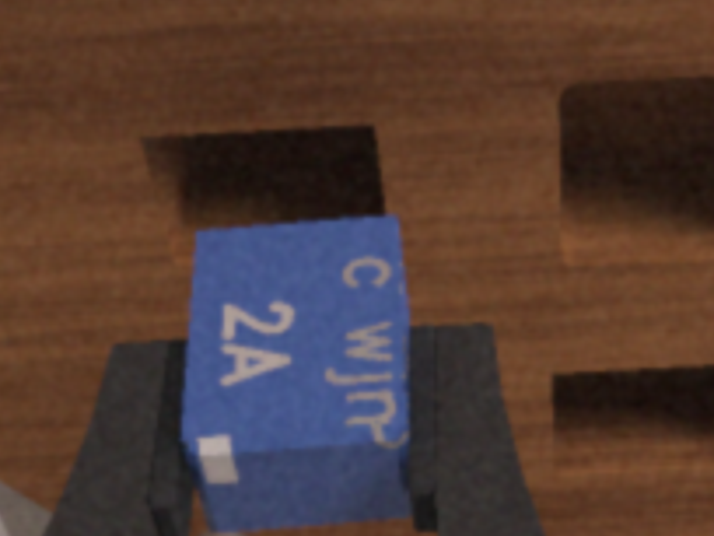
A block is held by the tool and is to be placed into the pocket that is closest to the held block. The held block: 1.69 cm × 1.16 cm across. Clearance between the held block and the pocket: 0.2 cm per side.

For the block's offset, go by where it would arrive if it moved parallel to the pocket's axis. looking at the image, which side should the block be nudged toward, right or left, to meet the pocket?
left
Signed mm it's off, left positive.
-3.6 mm
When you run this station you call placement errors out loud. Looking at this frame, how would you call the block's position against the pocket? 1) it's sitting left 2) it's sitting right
2
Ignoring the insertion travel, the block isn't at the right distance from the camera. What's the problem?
It's too close to the camera.
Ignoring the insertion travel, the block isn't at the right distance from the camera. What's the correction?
Move it farther from the camera.
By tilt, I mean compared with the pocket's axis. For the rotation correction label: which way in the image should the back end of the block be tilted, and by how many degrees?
Left, 2°
